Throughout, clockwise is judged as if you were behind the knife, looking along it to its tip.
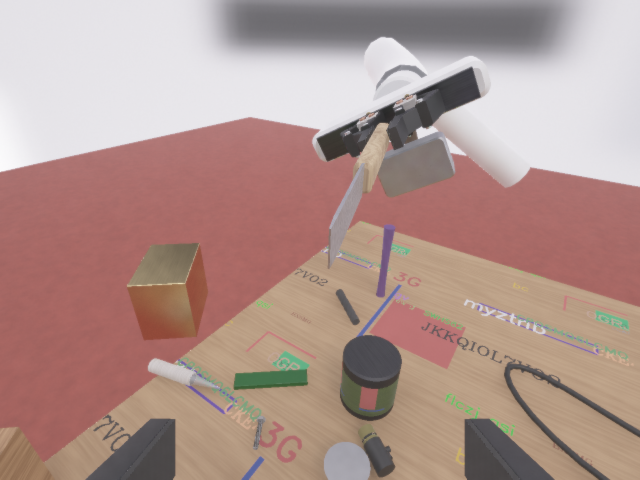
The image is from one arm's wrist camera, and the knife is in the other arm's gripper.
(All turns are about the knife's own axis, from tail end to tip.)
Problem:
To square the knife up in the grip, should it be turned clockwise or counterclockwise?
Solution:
Clockwise
